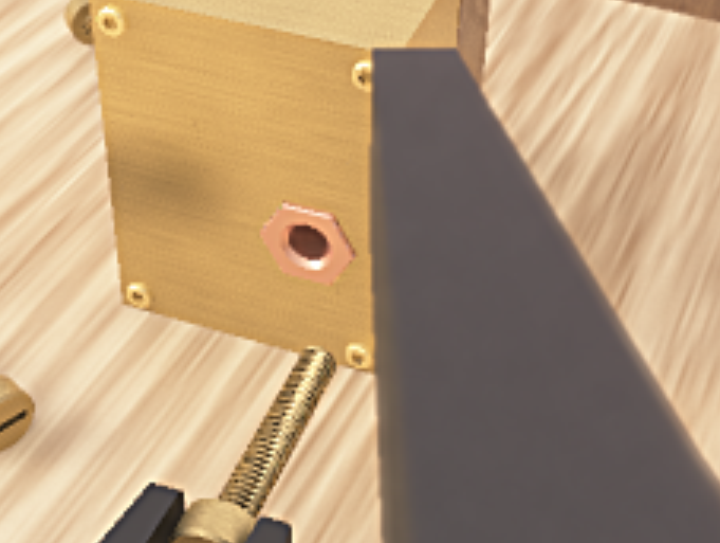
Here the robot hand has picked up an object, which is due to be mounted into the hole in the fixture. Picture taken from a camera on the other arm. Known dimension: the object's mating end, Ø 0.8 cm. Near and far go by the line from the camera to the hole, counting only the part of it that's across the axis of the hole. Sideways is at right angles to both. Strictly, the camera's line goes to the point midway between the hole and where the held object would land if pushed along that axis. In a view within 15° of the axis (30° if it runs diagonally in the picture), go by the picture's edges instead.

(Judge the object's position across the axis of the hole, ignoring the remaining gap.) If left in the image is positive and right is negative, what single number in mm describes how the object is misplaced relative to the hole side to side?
-14 mm
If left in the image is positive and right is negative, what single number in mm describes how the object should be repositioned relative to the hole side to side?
+14 mm
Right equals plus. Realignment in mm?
-14 mm
